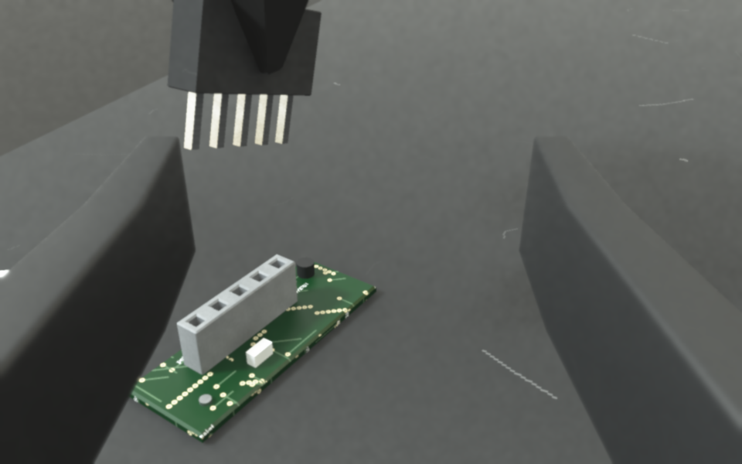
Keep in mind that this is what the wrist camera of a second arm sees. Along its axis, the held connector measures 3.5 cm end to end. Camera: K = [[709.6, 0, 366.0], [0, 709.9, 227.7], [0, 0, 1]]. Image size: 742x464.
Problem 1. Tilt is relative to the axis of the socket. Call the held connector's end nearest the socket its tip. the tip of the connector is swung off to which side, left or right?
left
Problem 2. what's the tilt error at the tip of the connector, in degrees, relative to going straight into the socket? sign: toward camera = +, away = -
+14.1°
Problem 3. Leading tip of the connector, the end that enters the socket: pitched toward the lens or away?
Toward the lens
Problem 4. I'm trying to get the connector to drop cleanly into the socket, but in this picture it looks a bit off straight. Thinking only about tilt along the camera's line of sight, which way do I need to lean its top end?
Toward the camera
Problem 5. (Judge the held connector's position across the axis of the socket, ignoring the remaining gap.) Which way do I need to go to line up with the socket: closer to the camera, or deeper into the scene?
Closer to the camera.
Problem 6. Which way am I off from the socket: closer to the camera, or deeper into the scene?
Deeper into the scene.
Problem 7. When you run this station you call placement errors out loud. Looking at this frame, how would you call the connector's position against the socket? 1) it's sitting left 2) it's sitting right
2
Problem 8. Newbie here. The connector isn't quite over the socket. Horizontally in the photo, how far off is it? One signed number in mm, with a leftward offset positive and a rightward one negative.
-4.2 mm
